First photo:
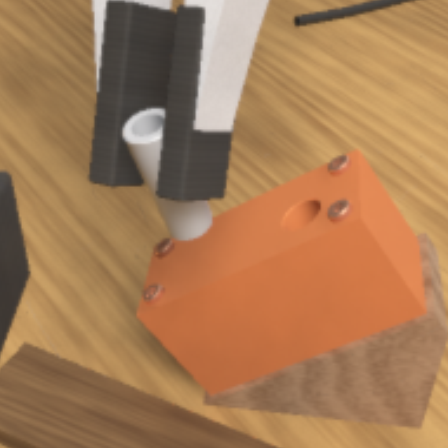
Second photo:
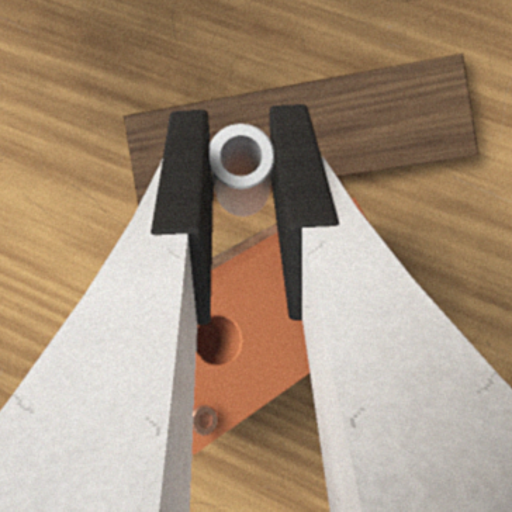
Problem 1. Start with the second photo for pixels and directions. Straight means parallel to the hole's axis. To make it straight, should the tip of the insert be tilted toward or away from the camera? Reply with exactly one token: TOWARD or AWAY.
TOWARD

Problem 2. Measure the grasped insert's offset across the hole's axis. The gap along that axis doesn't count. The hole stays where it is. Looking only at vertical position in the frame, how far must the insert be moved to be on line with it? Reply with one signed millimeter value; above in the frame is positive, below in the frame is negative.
-31 mm

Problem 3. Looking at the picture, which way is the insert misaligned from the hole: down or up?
Up
